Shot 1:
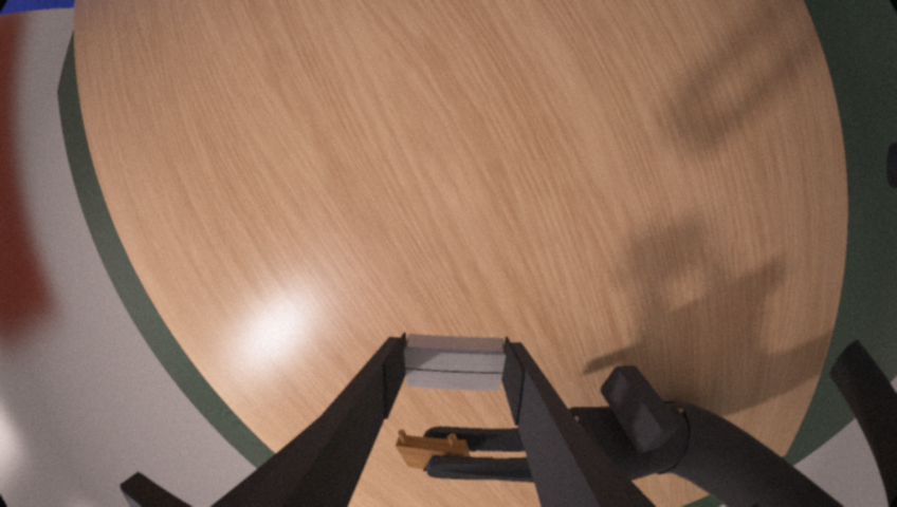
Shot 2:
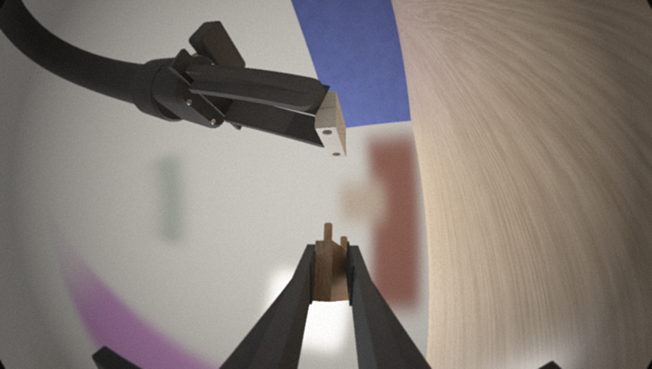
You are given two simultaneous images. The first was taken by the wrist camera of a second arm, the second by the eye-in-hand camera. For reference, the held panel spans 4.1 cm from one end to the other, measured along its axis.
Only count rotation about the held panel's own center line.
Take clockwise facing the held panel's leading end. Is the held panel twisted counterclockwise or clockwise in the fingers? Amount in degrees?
clockwise, 19°
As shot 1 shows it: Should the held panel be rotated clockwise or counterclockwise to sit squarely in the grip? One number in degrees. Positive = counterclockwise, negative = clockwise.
19
